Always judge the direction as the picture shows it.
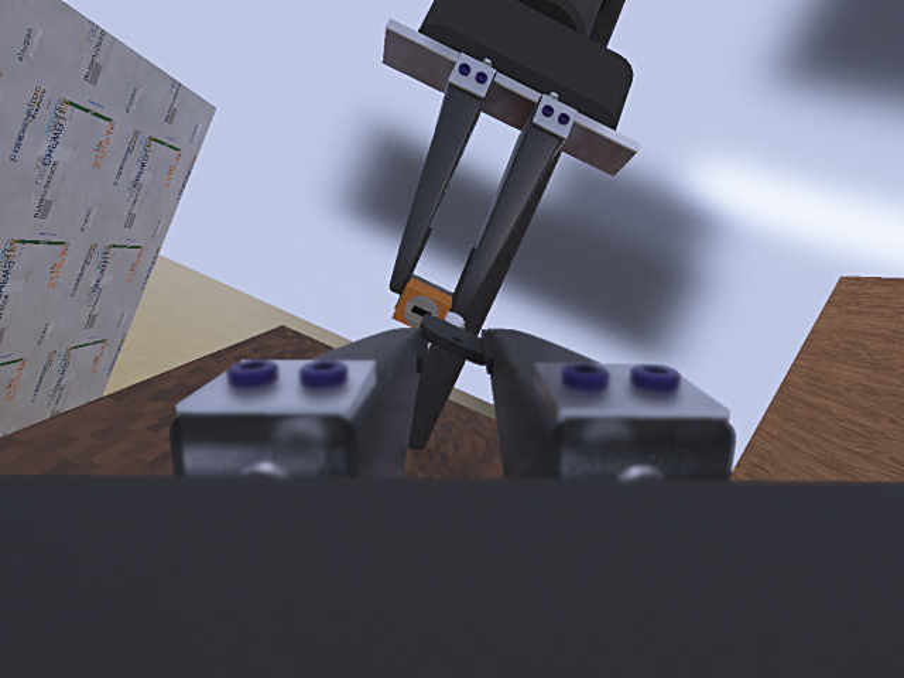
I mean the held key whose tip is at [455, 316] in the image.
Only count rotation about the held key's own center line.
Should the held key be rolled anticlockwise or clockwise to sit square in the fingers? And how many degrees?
25° anticlockwise

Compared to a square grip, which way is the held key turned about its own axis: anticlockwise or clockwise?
Clockwise
